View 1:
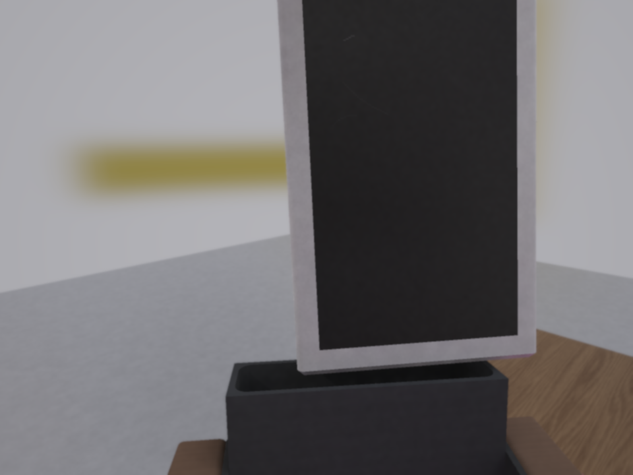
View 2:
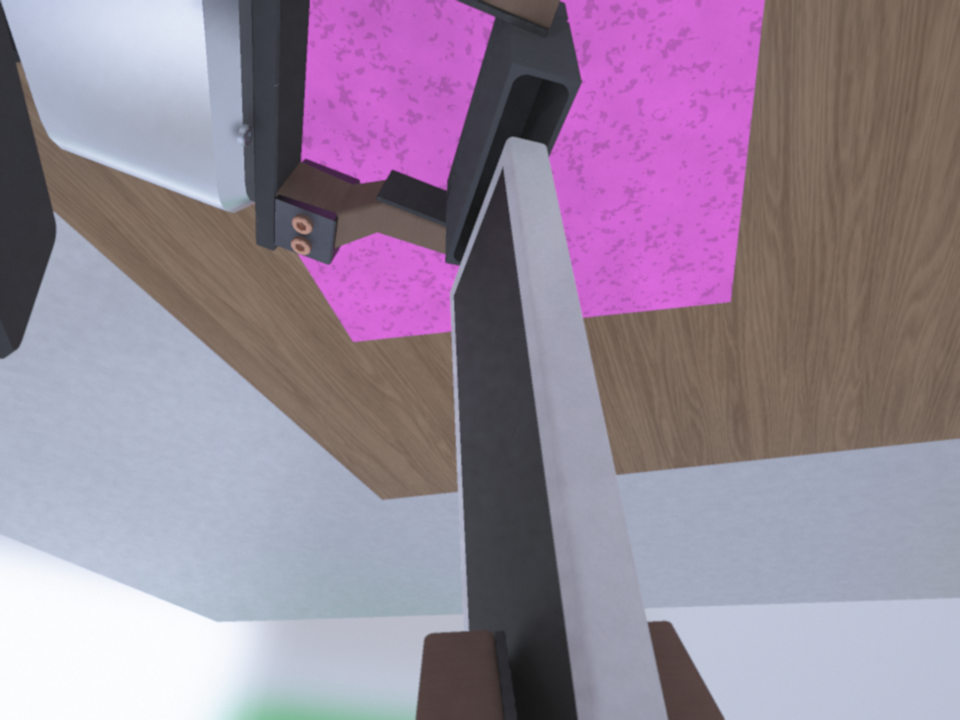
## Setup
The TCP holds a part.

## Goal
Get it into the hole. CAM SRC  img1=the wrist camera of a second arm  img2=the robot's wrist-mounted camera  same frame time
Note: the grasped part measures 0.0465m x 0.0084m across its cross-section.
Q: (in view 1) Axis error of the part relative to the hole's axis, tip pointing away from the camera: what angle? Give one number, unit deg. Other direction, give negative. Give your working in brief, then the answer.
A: If it were straight, the part would be seen about 66° from end-on
It's seen about 68° from end-on
Its tail end leans 68 - 66 = 2° away from the camera, so its tip points toward the camera
Answer: -2
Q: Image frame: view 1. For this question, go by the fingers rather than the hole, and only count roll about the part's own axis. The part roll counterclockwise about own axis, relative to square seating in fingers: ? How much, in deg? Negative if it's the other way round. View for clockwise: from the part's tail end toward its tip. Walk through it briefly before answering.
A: Across its tip, its midline runs from (303, 368) to (520, 351)
Square in the fingers, that would run from (308, 380) to (503, 342)
So it's rolled about 14° clockwise
Answer: -14
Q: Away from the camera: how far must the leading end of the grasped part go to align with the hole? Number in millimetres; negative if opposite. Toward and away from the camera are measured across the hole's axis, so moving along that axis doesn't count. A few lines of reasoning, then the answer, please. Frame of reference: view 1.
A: View 1: tip at (414, 359), hole at (363, 370)
View 2: tip at (492, 226), hole at (503, 185)
Let g be the gap along the axis, d the offset away from view 1's camera, and s the offset to the right in view 1
s ≈ 9.8 mm
In view 1 it looks 2.3 mm out along the axis: 0.9 g + 0.43 d - 0.03 s = 2.3
In view 2 it looks -3.2 mm across the axis (right is positive): 0.81 d - 0.59 s = -3.2
Solving: g = 1.4 mm, d = 3.2 mm
Answer: -3.2
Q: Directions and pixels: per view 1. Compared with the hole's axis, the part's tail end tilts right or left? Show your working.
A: Tip at (414, 359)
50 mm back along its center line: (406, 102)
If it were straight, that would be at (416, 99)
The difference has a component of 9.7 px left
At about 5.54 px/mm, that's 9.7 / 5.54 = 1.8 mm
Its tail end leans asin(1.8 / 50) = 2° that way, so its tip points right
Answer: left
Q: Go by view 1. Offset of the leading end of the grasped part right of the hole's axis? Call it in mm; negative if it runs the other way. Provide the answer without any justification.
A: 9.8
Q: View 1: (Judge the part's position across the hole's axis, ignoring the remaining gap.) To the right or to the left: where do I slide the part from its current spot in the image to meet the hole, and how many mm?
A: To the left, 9.8 mm
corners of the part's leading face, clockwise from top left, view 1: (302, 362), (511, 346), (529, 357), (304, 375)
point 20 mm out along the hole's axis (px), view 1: (363, 270)
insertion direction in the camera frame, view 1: [0.02, 0.99, 0.12]
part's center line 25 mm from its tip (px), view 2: (501, 309)
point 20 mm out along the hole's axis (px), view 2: (508, 252)
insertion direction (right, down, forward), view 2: [-0.02, -0.81, 0.58]
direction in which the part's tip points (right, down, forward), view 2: [-0.06, -0.80, 0.59]
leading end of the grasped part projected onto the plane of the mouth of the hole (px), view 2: (492, 222)
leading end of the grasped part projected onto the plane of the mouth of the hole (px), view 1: (413, 366)
